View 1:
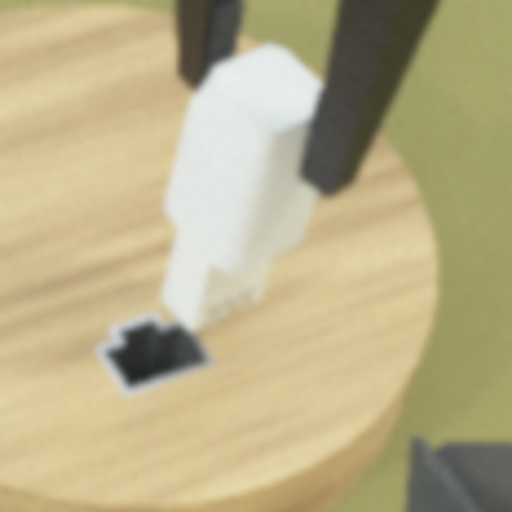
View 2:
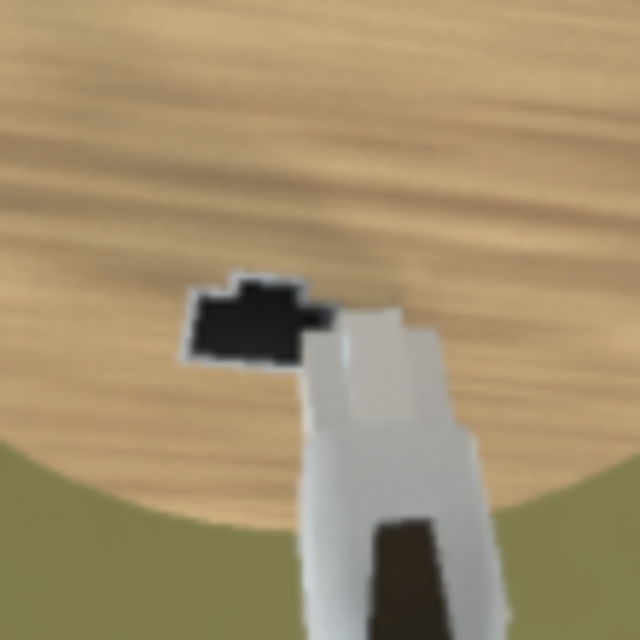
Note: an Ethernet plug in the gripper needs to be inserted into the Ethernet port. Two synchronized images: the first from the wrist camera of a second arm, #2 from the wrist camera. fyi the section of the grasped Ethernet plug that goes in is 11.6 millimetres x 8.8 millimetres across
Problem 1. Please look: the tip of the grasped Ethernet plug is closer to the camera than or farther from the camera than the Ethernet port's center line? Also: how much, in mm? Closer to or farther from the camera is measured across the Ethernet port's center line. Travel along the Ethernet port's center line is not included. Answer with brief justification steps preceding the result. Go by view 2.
View 2: leading end at (367, 357), Ethernet port at (260, 332)
View 1: leading end at (210, 299), Ethernet port at (155, 356)
Let g be the gap along the axis, d the offset away from view 2's camera, and s the offset to the right in view 2
s ≈ 9.2 mm
In view 2 it looks 2.4 mm out along the axis: 0.65 g + 0.76 d - 0.03 s = 2.4
In view 1 it looks 8.8 mm out along the axis: 0.63 g - 0.5 d + 0.59 s = 8.8
Solving: g = 4.9 mm, d = -0.6 mm
=> closer, 0.6 mm
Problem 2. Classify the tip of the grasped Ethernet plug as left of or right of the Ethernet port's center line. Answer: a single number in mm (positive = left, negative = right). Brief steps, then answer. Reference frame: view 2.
Leading end at (367, 357), Ethernet port at (260, 332)
Gap along the axis ≈ 4.8 mm
Pushed straight in, it lands at (364, 320)
Its miss has a component of 104.1 px right
Scale that way ≈ 11.26 px/mm
Offset = 104.1 / 11.26 = 9.2 mm
=> -9.2
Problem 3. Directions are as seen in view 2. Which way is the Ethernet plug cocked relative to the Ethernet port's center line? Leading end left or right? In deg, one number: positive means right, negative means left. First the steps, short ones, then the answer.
Leading end at (367, 357)
10 mm back along its center line: (379, 440)
If it were straight, that would be at (375, 439)
The difference has a component of 4.2 px right
At about 12.14 px/mm, that's 4.2 / 12.14 = 0.3 mm
Its back end leans asin(0.3 / 10) = 2° that way, so its leading end points left
=> -2
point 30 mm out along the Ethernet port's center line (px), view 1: (188, 202)
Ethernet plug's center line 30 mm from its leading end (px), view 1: (257, 138)
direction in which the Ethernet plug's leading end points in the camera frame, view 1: [-0.08, 0.57, 0.82]
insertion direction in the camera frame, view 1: [-0.05, 0.56, 0.83]
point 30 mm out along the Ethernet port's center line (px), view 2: (266, 596)
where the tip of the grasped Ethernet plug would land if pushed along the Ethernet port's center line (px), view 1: (205, 322)
